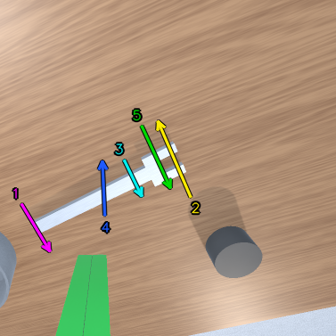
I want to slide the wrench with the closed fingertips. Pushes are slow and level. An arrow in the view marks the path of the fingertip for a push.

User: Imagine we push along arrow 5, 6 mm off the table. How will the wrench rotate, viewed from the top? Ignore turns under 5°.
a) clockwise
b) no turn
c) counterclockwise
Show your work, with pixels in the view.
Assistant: The push goes from (141, 126) to (170, 187).
In the view, it goes mostly down.
The center of mass is at (108, 191).
The push's line passes right of the center of mass.
Pushing down, right of the center of mass, turns it clockwise.
Answer: a
